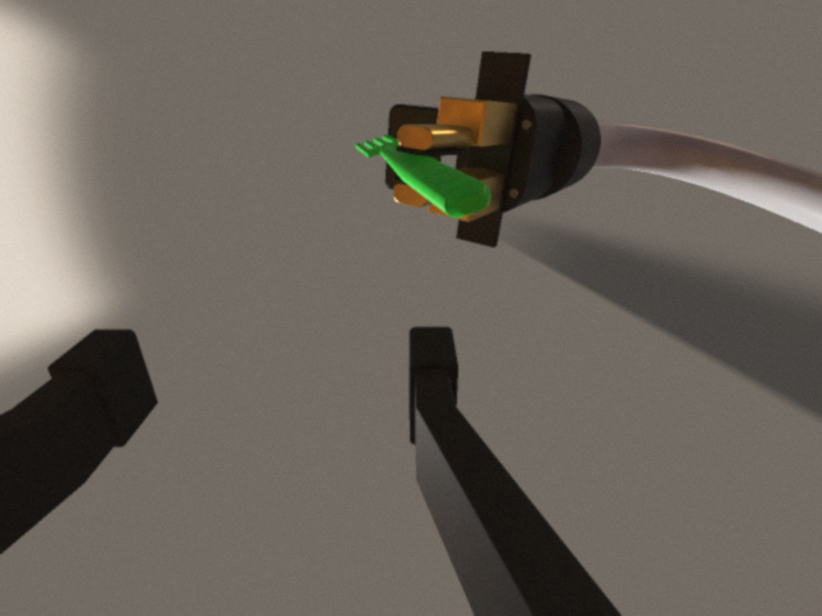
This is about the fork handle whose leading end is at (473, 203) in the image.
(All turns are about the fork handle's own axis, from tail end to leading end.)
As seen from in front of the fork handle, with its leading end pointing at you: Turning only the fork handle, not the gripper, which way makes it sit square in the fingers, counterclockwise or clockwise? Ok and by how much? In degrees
clockwise, 20 degrees
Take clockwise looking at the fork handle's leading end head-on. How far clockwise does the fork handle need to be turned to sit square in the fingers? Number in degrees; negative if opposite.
20
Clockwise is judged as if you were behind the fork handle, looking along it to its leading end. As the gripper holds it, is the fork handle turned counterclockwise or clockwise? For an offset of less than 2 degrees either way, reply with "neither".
clockwise
